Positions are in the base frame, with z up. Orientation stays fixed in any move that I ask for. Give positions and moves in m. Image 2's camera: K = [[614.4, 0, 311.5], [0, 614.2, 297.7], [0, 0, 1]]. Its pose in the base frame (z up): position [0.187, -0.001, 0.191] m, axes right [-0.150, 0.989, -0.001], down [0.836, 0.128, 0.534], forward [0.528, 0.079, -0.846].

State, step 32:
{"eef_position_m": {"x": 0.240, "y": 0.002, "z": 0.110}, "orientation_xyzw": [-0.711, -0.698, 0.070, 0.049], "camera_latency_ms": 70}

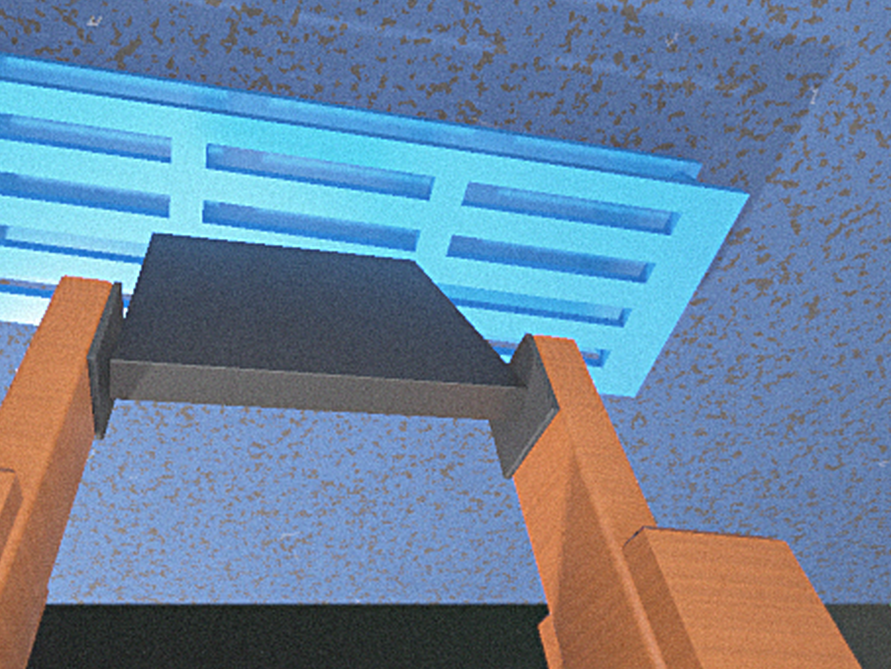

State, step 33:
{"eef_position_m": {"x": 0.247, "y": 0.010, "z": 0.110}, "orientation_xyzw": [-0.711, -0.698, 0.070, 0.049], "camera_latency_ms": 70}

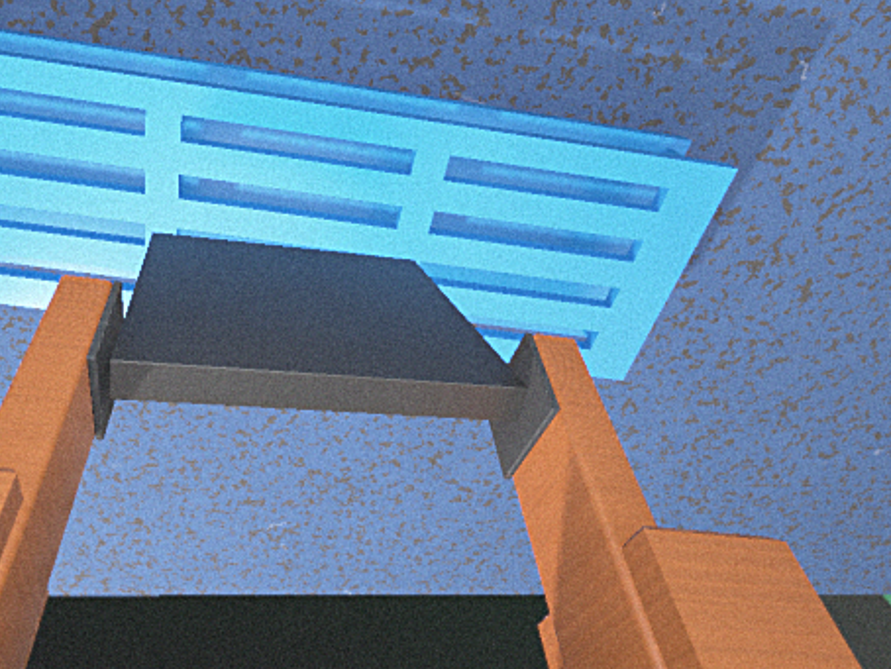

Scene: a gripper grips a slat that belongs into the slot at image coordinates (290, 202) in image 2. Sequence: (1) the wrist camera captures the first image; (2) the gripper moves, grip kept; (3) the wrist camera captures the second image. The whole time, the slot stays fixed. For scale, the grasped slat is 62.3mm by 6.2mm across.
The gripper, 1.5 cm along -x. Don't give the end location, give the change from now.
{"x": -0.015, "y": 0.000, "z": 0.000}

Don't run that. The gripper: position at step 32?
{"x": 0.240, "y": 0.002, "z": 0.110}
